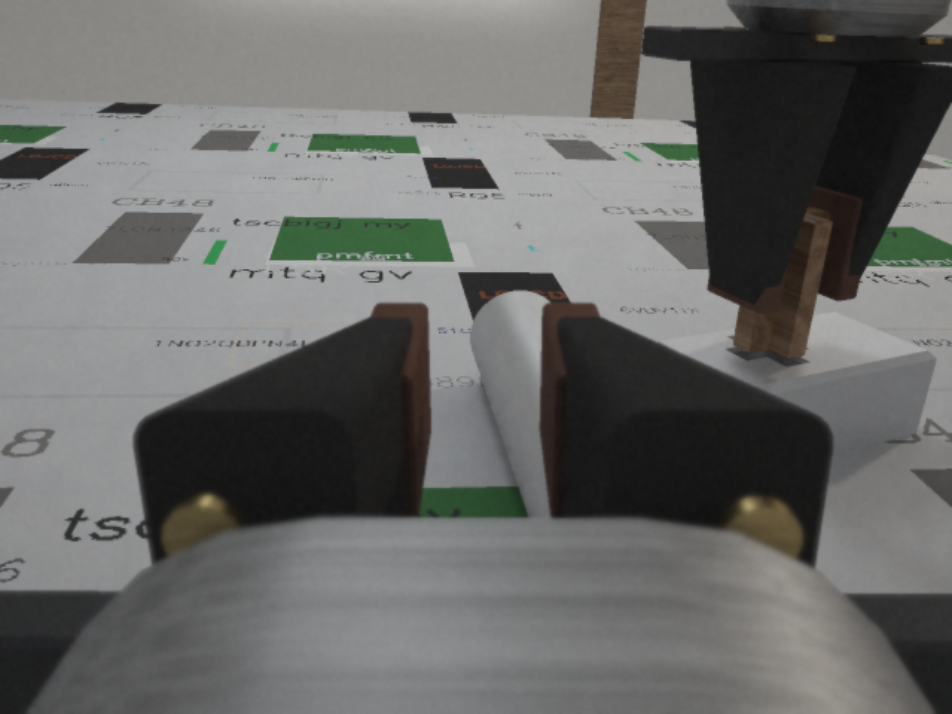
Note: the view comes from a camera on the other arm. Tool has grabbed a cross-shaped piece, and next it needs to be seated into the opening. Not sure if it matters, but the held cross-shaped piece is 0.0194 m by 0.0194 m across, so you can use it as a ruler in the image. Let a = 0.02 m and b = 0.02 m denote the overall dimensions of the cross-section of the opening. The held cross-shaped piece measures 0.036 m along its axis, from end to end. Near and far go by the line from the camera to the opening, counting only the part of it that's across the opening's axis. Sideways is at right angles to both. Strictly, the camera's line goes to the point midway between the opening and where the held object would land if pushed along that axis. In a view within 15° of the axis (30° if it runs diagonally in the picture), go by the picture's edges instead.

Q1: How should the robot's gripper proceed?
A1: It's lined up and straight, so guide it straight in.
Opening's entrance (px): (767, 348)
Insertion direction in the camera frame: [-0.05, 0.92, 0.39]
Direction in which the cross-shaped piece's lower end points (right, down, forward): [-0.05, 0.92, 0.39]
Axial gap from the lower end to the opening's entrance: 1.1 mm
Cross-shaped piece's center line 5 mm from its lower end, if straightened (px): (771, 327)
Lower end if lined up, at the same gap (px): (767, 345)
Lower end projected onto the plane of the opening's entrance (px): (767, 349)
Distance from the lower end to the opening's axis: 0.1 mm
